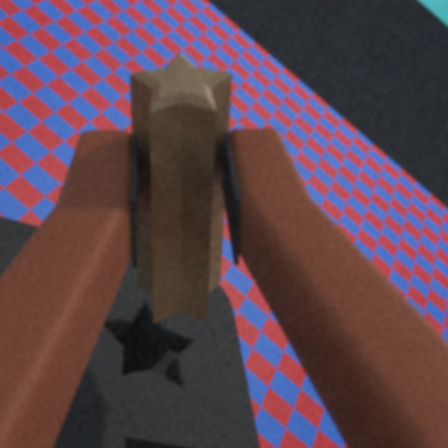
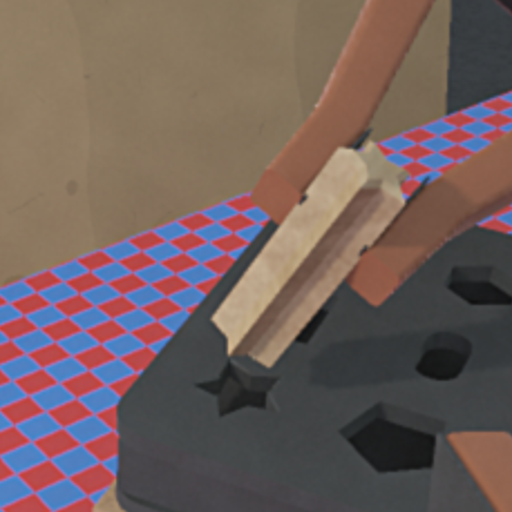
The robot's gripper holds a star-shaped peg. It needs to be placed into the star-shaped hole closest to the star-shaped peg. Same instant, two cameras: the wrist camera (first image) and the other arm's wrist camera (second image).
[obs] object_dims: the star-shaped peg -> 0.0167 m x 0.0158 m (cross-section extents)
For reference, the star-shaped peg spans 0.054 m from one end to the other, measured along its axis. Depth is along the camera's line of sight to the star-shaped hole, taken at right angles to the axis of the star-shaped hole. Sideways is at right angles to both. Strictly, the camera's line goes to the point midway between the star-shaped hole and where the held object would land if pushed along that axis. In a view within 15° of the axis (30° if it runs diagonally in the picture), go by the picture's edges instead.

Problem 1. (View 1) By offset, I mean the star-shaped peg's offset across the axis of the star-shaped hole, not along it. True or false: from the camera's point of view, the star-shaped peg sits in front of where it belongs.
False

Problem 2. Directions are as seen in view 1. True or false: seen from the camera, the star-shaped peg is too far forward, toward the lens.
False

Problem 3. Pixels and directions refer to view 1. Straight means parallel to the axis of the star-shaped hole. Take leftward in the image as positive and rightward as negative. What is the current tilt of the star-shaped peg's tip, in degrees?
-21.5°

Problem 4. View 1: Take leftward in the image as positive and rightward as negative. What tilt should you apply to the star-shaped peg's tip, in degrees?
21.5°

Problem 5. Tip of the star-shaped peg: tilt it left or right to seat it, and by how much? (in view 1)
Left by 21.5°

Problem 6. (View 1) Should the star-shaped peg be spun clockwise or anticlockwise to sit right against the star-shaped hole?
anticlockwise

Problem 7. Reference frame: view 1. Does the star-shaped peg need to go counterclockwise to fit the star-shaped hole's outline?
Yes

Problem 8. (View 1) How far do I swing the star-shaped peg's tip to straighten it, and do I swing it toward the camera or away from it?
15.8°, toward the camera
